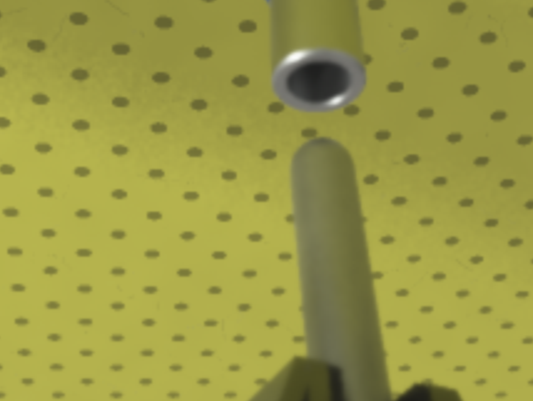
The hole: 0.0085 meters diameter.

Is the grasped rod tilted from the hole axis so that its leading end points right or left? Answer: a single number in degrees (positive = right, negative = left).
-3
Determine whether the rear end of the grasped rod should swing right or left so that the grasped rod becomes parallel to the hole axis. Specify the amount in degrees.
Left, 3°
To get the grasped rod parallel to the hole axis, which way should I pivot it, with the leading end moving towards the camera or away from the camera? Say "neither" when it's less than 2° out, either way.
neither
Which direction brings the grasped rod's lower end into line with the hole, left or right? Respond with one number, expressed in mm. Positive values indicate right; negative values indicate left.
0.6
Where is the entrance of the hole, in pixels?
[319, 83]
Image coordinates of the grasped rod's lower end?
[318, 145]
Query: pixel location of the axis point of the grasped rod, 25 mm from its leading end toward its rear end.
[344, 345]
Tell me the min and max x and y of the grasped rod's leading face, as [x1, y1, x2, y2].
[304, 135, 333, 154]
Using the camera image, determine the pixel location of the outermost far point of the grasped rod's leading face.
[319, 154]
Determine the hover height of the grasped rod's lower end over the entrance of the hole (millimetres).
8.9 mm
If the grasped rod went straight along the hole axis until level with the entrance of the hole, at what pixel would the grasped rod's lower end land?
[315, 88]
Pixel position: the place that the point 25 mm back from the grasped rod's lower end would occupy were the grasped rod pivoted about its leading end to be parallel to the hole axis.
[332, 349]
